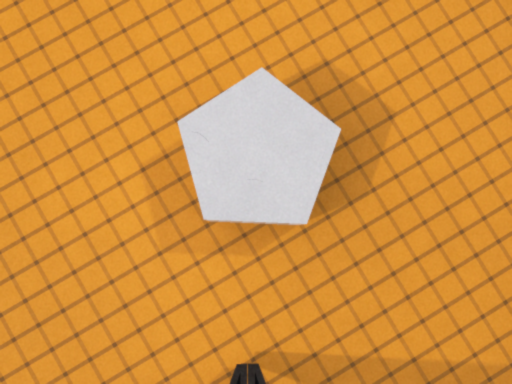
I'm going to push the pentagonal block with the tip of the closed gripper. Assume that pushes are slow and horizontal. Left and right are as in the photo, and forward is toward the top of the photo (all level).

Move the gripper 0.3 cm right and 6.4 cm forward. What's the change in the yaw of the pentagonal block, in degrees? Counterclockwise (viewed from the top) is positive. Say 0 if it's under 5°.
0

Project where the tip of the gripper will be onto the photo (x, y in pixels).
(256, 177)

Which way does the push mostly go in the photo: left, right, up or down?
up

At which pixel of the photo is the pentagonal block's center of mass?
(257, 158)

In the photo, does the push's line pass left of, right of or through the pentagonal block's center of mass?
Through it
